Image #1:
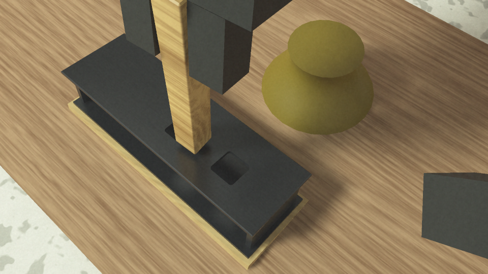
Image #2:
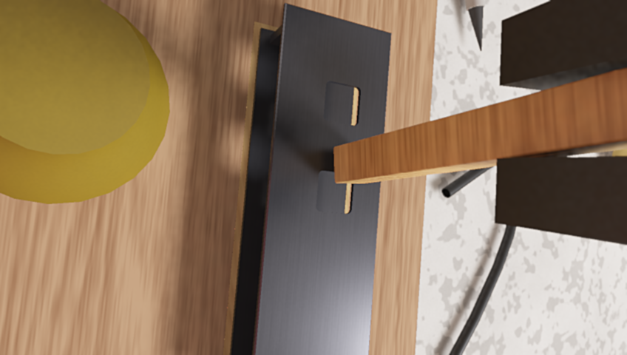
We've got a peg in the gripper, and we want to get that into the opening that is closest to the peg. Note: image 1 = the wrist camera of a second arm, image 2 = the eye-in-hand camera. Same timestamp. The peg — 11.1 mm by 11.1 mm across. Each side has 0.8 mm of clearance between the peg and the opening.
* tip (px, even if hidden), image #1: [193, 139]
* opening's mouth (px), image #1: [183, 129]
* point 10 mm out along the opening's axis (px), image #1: [182, 116]
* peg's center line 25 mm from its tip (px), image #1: [190, 108]
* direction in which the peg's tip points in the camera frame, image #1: [-0.05, 0.47, 0.88]
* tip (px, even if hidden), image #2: [348, 165]
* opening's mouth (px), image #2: [335, 192]
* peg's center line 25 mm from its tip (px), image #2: [403, 154]
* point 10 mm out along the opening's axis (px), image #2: [351, 192]
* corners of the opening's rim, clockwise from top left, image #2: [319, 170], [354, 174], [351, 214], [315, 211]
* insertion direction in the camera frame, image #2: [-0.42, 0.03, 0.91]
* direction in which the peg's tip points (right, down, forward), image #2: [-0.51, 0.09, 0.86]
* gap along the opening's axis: 3 mm
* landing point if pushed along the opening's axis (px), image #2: [343, 166]
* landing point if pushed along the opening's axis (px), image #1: [194, 143]

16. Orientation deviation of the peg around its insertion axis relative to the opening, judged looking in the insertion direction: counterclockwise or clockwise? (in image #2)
counterclockwise

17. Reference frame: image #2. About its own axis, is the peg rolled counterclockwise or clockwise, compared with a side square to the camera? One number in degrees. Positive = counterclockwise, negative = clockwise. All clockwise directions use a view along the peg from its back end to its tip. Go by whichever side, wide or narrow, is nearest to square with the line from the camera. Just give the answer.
-11.4

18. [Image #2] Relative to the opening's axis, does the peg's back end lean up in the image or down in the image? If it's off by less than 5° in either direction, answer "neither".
neither

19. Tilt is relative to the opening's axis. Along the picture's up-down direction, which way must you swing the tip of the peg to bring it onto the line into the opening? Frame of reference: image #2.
Upward

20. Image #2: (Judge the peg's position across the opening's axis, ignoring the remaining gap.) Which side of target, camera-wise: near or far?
Far.

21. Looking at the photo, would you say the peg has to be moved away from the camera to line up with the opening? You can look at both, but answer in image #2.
No

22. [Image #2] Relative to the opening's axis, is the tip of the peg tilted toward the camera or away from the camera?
toward

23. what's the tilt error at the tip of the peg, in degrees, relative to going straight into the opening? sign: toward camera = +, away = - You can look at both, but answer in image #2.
+6.0°

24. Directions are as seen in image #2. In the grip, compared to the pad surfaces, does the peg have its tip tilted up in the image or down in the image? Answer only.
down
